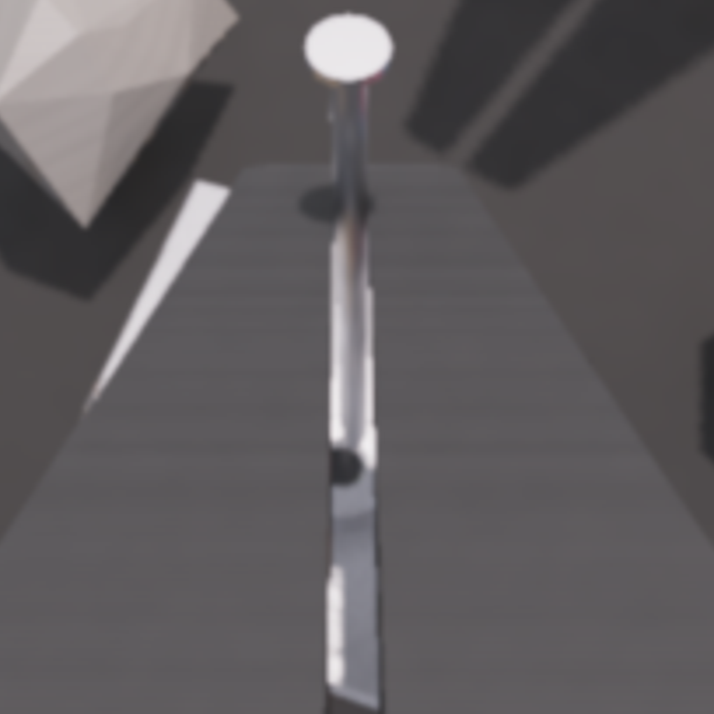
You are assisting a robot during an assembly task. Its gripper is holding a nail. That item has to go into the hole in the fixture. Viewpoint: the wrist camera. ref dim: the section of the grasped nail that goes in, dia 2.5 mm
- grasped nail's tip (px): (354, 451)
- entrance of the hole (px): (343, 462)
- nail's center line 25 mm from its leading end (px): (352, 313)
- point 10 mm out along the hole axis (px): (342, 412)
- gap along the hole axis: 2 mm
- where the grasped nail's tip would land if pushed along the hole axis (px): (354, 459)

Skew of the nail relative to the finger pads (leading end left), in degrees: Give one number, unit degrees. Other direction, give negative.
-0.2

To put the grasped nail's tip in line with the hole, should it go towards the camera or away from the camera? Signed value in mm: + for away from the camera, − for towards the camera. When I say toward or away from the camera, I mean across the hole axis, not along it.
0

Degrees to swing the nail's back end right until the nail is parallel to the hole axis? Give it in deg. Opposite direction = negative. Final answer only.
0.2
